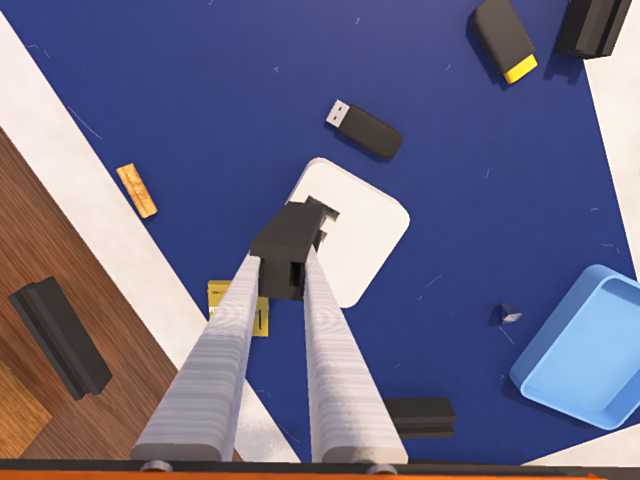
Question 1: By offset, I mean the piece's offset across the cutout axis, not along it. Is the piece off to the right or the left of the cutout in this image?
The left
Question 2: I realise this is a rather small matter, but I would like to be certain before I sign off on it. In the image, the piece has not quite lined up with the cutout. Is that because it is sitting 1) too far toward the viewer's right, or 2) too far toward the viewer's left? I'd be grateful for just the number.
2
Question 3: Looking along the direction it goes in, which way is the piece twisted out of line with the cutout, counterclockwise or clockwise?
It's twisted 26° counterclockwise out of line.
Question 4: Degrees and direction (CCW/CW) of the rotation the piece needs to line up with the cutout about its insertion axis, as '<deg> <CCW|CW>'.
26 CW
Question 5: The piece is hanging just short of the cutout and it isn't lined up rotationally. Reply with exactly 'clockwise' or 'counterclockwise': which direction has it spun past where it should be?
counterclockwise
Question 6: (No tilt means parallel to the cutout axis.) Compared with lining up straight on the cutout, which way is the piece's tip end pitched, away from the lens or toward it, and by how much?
Away from the lens, 4°
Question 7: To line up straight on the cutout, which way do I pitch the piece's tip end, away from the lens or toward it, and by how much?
Toward the lens, 4°
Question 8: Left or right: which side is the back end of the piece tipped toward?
Left
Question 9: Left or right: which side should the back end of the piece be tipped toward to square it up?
Right
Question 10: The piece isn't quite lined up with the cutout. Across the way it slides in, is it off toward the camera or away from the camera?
toward
